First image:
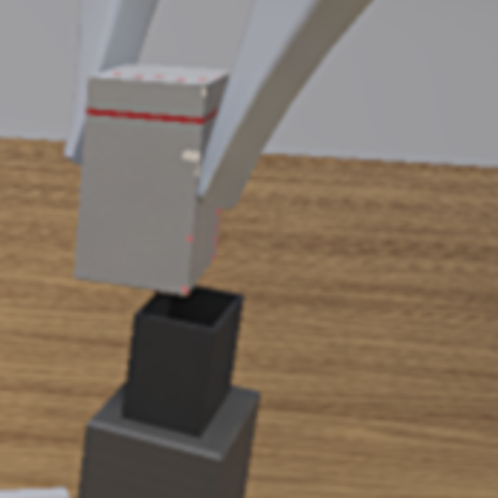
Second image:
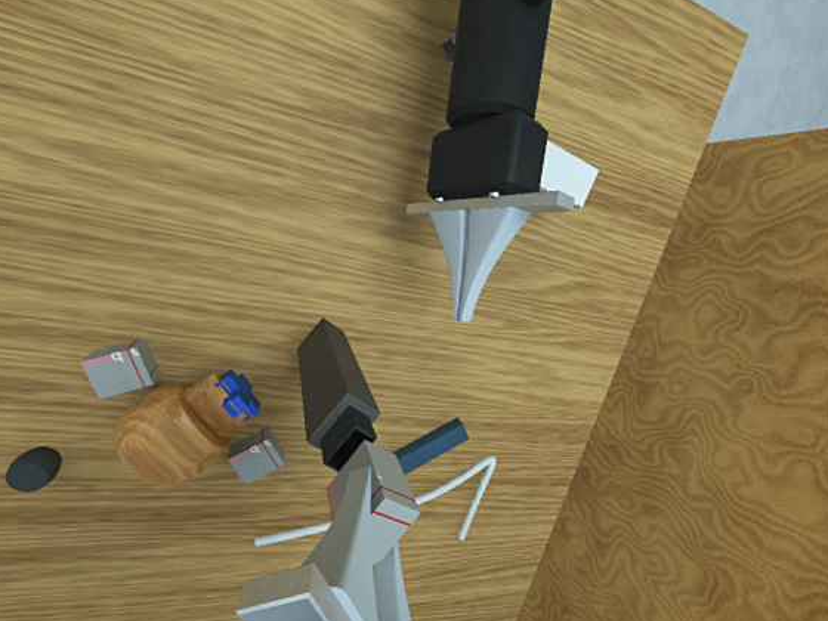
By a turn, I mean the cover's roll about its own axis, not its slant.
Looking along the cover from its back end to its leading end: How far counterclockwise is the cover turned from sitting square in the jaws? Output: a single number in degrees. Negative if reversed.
32

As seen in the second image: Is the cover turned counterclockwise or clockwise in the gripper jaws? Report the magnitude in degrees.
Counterclockwise, 32 degrees

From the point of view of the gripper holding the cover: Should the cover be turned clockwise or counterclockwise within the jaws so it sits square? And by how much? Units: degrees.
Clockwise, 32 degrees
